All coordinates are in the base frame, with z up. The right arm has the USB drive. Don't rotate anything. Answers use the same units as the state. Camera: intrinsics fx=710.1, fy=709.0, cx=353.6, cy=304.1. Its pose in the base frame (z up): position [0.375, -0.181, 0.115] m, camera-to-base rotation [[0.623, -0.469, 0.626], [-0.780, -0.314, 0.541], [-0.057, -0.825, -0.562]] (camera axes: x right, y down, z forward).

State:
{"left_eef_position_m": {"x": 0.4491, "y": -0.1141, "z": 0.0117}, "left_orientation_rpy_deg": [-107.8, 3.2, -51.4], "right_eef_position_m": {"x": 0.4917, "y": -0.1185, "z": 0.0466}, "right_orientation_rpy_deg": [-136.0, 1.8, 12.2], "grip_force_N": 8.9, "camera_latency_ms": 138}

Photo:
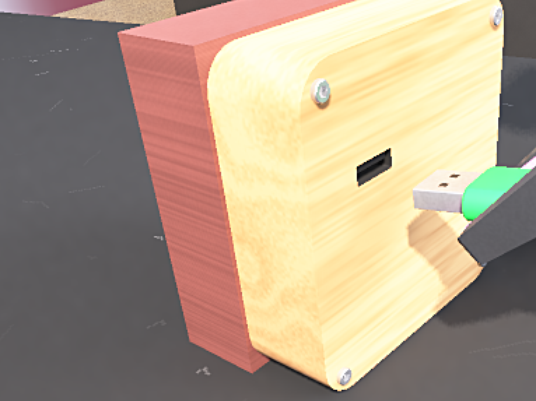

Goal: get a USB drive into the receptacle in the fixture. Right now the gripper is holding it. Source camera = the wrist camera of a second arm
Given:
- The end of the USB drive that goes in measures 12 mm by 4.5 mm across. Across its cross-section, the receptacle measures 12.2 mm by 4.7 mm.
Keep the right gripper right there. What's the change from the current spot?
{"x": 0.0000, "y": 0.0000, "z": 0.0000}
